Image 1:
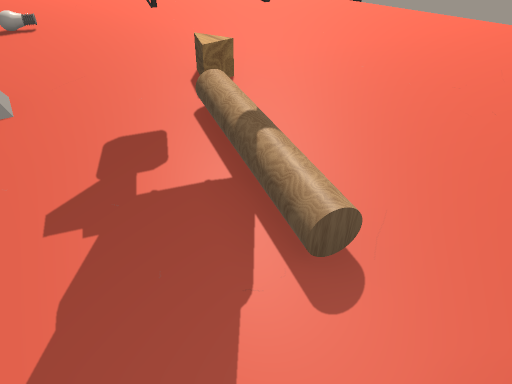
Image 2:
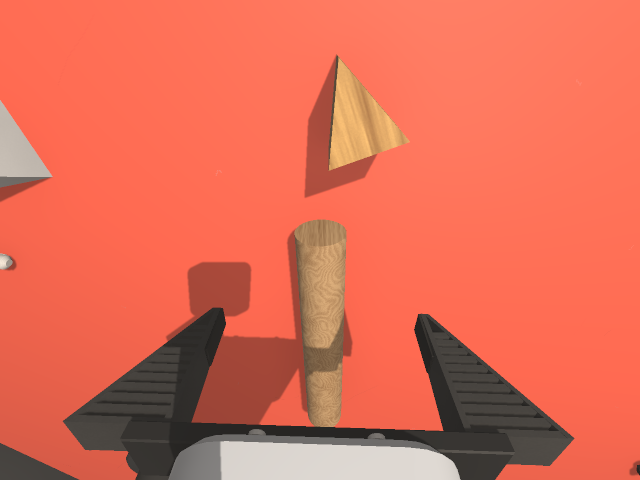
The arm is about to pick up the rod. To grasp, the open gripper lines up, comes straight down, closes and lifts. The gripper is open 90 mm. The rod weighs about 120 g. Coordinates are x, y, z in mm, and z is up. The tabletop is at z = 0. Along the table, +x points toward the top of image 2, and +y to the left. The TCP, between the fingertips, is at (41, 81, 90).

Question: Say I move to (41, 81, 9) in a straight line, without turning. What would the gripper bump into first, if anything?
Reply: Nothing
